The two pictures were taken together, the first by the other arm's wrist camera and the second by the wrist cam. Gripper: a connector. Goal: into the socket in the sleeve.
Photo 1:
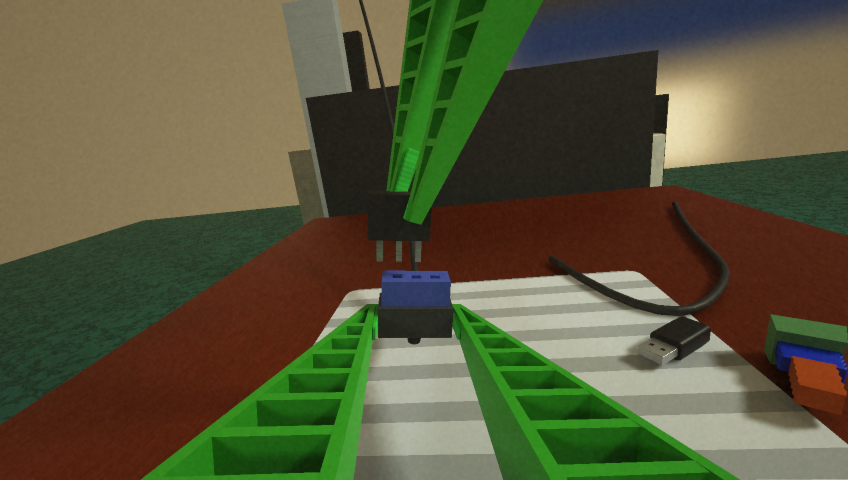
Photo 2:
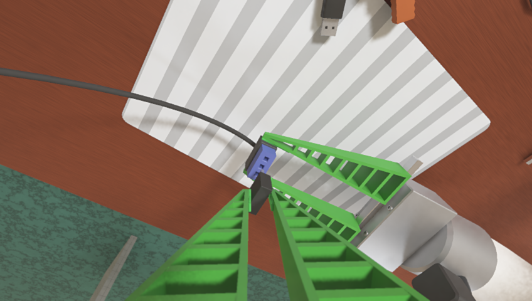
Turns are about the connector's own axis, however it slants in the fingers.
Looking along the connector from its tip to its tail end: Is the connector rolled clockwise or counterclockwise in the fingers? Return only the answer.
Counterclockwise
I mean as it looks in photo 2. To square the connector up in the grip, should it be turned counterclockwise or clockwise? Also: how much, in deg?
Counterclockwise, 26°
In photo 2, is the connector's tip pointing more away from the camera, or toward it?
Away
